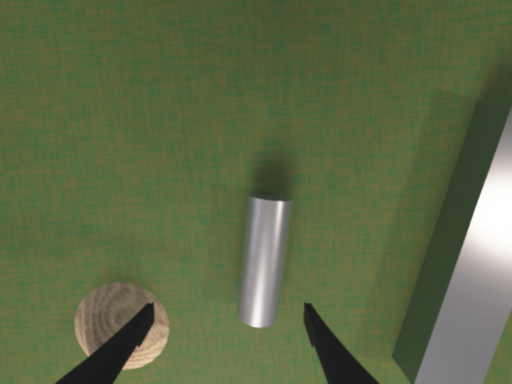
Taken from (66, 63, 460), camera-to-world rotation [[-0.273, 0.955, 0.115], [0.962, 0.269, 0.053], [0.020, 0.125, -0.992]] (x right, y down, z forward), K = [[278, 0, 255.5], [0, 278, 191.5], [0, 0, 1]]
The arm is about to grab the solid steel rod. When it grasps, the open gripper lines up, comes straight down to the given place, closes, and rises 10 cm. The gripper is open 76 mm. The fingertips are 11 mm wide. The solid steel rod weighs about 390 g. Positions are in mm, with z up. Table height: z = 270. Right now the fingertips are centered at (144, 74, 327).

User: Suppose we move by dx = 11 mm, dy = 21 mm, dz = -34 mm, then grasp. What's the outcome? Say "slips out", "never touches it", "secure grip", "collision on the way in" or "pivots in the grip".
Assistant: slips out

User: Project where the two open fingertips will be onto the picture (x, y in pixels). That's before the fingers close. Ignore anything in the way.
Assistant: (201, 306) and (319, 306)

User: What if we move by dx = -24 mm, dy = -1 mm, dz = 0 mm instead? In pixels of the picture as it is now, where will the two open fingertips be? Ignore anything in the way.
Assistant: (164, 266) and (316, 267)

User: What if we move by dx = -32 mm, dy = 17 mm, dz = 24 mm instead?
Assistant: (191, 284) and (375, 284)
